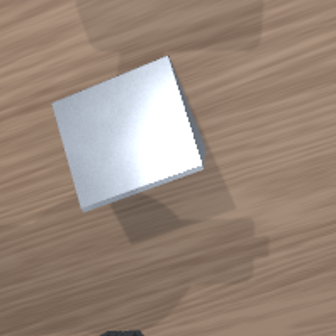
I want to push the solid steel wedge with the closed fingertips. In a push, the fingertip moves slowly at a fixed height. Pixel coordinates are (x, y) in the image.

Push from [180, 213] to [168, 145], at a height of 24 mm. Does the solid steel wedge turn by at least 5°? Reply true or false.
true
